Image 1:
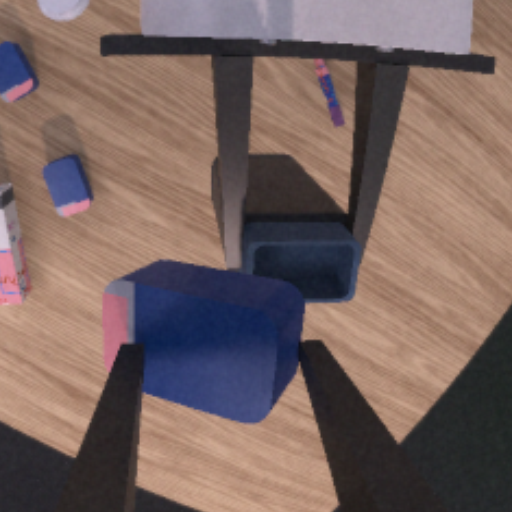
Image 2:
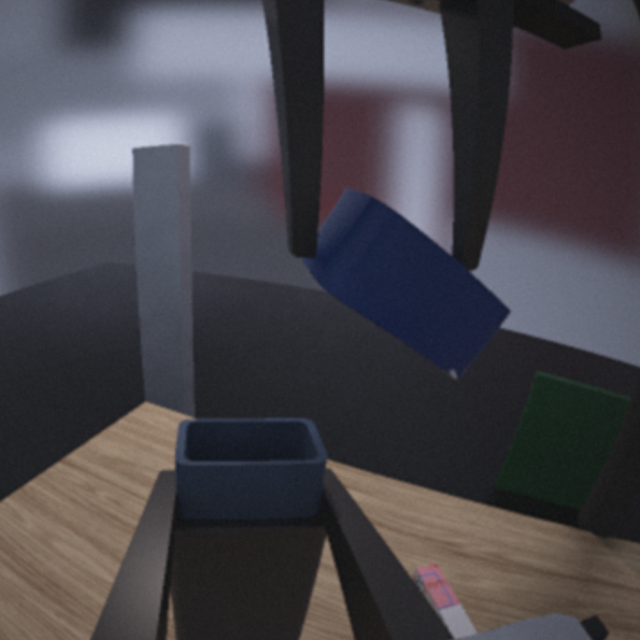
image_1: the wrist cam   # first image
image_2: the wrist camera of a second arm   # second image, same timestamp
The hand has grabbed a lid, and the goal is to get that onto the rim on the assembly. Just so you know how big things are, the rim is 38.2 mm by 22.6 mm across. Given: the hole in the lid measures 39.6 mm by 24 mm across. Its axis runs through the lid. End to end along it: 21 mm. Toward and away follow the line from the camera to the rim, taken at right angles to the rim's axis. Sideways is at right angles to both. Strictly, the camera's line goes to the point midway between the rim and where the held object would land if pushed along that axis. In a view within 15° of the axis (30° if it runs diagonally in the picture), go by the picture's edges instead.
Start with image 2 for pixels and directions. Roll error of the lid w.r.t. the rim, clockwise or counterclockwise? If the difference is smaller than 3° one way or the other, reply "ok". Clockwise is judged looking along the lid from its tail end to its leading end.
ok
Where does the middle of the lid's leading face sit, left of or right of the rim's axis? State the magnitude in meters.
right, 0.0298 m
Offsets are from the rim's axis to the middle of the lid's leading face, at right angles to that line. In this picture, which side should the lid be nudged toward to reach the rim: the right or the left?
It should be nudged toward the left.
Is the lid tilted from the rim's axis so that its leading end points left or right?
left
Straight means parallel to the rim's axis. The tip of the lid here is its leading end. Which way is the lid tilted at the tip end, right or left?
Left
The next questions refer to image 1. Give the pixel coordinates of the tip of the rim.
x=303, y=273
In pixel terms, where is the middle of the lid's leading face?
x=219, y=321
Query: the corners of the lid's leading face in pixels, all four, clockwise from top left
x=147, y=255, x=307, y=284, x=295, y=388, x=146, y=349
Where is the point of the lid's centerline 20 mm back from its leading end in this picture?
x=183, y=351
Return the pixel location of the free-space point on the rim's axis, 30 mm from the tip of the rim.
x=327, y=318
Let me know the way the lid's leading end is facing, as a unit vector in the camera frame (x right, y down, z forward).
[0.47, -0.16, 0.87]
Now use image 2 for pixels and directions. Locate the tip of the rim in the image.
x=249, y=439
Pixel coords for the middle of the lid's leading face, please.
x=382, y=317
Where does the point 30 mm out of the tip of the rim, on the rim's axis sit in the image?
x=254, y=329
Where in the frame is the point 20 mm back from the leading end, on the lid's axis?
x=430, y=249
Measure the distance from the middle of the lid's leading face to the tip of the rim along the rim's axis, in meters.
0.0344 m
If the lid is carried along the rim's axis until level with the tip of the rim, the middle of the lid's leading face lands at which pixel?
x=362, y=442
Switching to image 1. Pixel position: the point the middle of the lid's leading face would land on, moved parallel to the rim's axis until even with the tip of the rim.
x=211, y=266
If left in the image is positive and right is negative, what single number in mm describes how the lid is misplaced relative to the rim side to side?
+27.3 mm
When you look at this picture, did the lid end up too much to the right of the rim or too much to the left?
left
